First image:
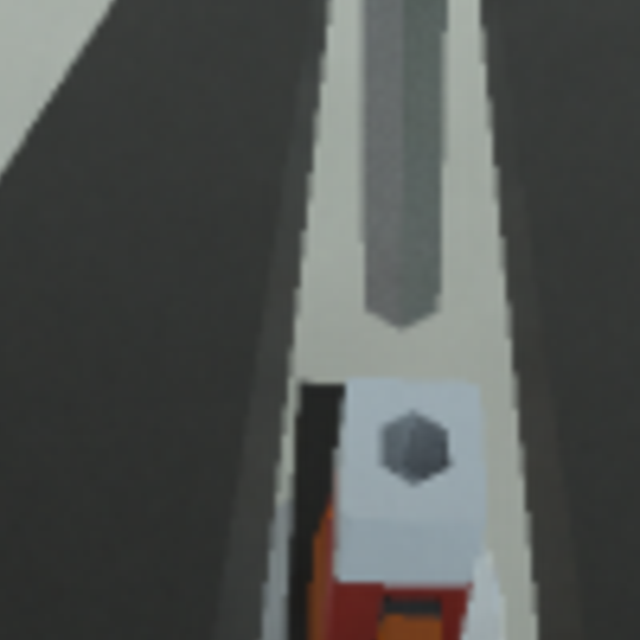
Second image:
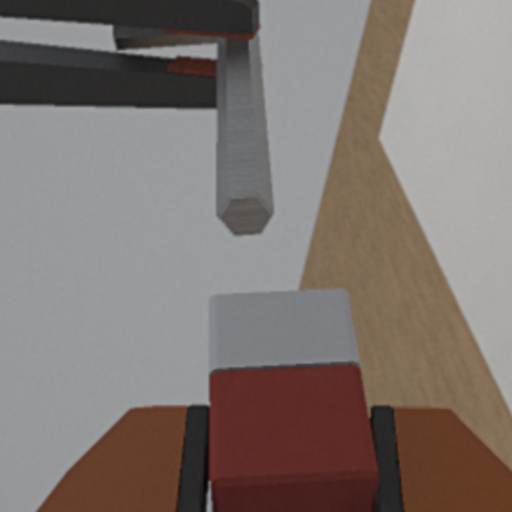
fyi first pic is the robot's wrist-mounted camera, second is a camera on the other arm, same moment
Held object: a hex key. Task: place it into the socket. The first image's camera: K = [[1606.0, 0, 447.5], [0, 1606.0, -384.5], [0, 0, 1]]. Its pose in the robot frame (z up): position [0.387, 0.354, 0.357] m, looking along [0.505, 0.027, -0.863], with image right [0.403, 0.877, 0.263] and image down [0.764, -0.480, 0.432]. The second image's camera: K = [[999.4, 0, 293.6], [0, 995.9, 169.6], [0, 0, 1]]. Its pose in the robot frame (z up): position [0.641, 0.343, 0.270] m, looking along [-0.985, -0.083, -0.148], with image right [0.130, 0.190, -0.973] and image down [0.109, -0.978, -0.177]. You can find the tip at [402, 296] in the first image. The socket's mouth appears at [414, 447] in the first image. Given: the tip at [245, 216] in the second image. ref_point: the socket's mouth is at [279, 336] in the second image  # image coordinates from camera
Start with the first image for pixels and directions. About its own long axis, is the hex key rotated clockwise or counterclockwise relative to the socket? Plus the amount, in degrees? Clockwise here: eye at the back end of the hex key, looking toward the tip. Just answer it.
3° clockwise

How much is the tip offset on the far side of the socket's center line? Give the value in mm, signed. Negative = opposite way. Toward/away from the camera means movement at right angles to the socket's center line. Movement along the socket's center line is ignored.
-4

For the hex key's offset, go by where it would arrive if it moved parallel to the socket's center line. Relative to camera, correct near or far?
Far

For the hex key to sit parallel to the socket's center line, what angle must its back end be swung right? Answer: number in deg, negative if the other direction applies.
6

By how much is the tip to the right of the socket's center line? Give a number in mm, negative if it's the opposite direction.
-4

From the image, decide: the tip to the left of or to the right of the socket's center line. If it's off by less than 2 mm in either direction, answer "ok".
Left
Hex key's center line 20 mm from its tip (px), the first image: [403, 137]
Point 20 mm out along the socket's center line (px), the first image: [437, 315]
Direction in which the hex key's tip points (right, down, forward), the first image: [-0.02, 0.88, 0.47]
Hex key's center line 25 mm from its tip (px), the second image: [241, 127]
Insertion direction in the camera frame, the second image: [0.07, 0.60, -0.79]
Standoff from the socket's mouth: 26 mm
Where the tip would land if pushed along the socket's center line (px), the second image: [253, 362]
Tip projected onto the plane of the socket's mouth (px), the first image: [374, 473]

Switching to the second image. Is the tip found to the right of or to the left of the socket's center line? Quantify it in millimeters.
3 mm left

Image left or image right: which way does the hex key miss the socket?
Image left
